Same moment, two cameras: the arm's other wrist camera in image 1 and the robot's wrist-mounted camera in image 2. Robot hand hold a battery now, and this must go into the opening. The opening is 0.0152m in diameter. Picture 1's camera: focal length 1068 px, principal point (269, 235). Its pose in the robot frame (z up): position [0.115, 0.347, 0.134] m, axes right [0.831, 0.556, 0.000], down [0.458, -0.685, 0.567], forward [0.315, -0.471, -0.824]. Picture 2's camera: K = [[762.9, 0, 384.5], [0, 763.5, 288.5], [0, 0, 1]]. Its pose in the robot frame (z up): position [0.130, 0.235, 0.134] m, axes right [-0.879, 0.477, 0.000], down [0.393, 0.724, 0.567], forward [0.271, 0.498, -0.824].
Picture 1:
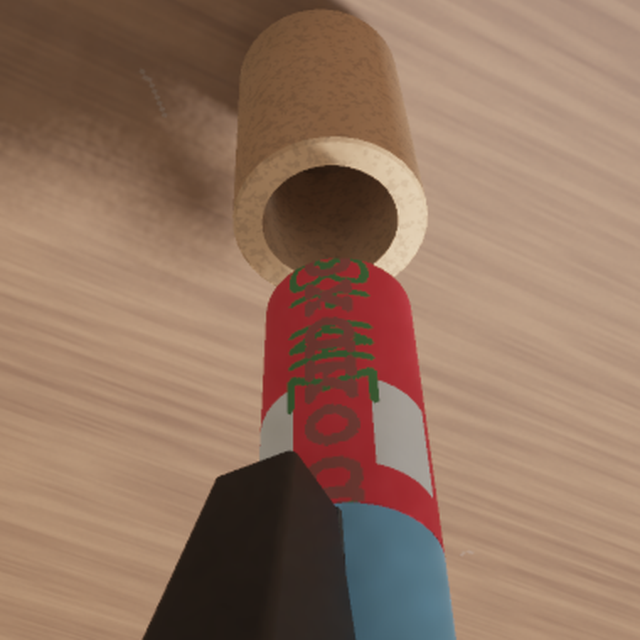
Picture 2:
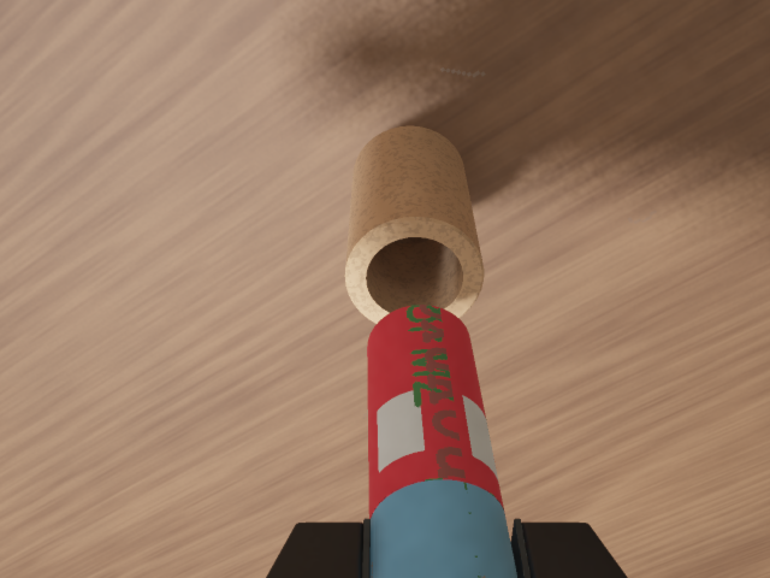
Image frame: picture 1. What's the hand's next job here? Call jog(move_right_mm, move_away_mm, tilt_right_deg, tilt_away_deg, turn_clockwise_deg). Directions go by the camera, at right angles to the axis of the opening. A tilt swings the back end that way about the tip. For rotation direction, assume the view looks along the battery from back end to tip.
jog(-0.1, 0.1, 1, 1, 0)
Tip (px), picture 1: (338, 315)
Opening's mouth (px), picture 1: (330, 223)
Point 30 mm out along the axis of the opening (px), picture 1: (346, 413)
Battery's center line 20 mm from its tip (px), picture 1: (345, 463)
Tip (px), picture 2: (418, 345)
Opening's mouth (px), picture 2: (414, 279)
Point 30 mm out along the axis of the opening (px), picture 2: (422, 414)
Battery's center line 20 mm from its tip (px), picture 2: (429, 451)
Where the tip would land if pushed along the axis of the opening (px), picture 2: (415, 279)
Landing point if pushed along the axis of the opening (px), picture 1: (330, 222)
